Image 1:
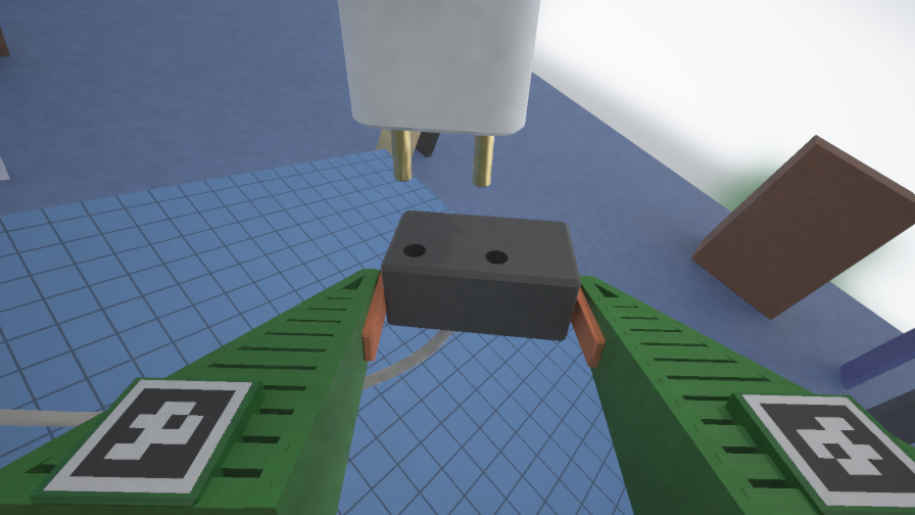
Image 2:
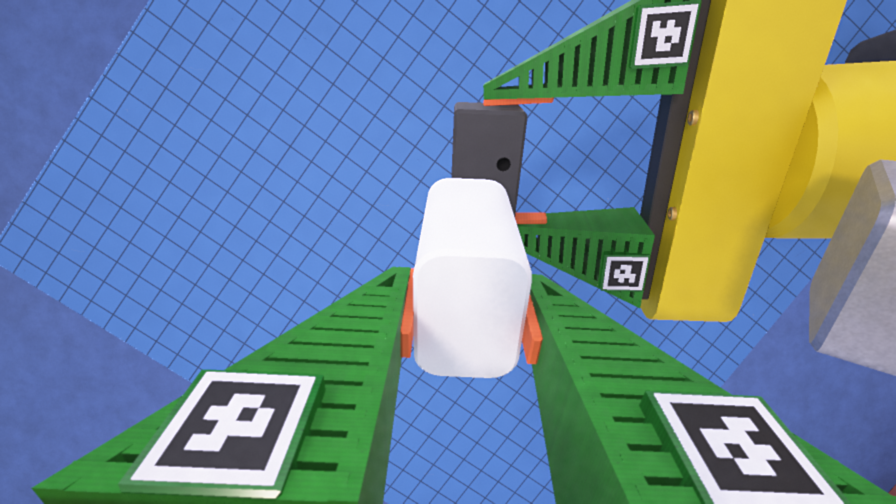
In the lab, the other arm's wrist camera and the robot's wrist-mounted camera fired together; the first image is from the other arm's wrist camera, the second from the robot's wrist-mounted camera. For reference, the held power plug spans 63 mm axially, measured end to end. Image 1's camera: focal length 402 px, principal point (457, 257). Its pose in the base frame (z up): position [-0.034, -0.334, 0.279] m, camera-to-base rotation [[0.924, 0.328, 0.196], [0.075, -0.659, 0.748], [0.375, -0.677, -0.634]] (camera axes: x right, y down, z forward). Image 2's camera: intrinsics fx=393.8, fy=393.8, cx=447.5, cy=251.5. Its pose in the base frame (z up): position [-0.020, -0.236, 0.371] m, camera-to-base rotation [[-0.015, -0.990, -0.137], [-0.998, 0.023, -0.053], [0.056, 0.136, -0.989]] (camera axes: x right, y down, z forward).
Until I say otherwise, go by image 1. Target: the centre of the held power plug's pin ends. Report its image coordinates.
(441, 181)
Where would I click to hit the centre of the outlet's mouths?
(455, 253)
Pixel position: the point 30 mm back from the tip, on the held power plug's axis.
(442, 42)
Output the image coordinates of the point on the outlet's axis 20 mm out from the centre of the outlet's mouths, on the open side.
(457, 173)
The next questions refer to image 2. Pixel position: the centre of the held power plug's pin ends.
(464, 211)
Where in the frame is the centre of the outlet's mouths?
(501, 188)
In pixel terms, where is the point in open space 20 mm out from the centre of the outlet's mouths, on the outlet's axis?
(506, 209)
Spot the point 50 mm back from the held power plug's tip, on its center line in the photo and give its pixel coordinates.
(467, 289)
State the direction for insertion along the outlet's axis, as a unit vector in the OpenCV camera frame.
[0.02, -0.48, 0.88]
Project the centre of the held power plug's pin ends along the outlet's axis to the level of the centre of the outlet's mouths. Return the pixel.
(464, 199)
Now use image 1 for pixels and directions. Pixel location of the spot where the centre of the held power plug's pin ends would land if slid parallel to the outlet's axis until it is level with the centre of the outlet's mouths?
(441, 221)
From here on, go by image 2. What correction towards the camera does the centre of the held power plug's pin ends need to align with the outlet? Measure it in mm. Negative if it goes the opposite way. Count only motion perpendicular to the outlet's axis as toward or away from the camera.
2
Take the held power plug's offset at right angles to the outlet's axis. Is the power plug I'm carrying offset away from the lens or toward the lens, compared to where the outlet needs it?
It's offset away from the lens.
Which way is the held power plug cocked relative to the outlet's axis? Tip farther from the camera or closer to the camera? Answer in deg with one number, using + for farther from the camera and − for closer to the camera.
0
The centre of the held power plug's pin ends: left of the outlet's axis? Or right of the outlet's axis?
left
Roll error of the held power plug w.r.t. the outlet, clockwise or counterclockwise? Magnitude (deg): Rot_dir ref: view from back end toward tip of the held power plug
0 degrees
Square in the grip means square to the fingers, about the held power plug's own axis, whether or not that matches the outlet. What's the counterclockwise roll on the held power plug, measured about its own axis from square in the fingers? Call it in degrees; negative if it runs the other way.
1
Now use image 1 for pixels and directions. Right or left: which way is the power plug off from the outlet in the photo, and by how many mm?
Left, 3 mm
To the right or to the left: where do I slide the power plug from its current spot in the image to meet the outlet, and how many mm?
To the right, 3 mm
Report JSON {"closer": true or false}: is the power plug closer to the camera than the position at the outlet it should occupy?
{"closer": false}
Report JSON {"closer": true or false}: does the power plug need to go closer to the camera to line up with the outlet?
{"closer": true}
